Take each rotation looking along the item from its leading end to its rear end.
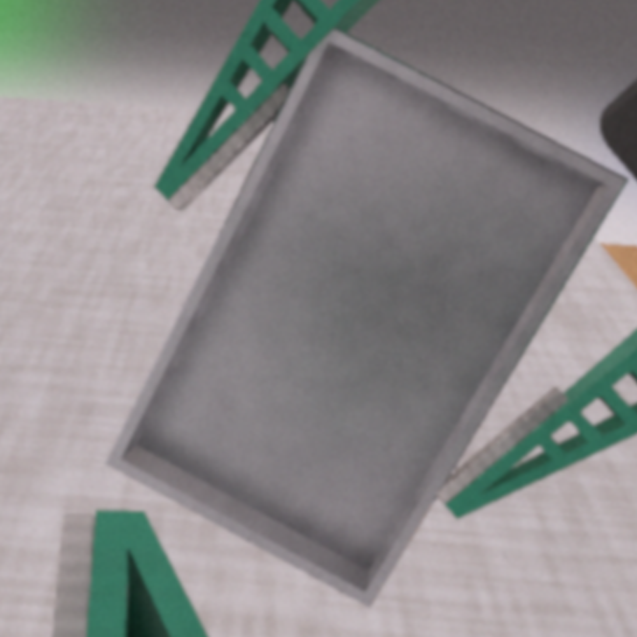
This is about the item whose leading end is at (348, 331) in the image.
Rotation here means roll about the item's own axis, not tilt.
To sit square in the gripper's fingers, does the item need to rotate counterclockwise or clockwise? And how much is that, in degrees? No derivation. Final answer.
Clockwise, 19 degrees
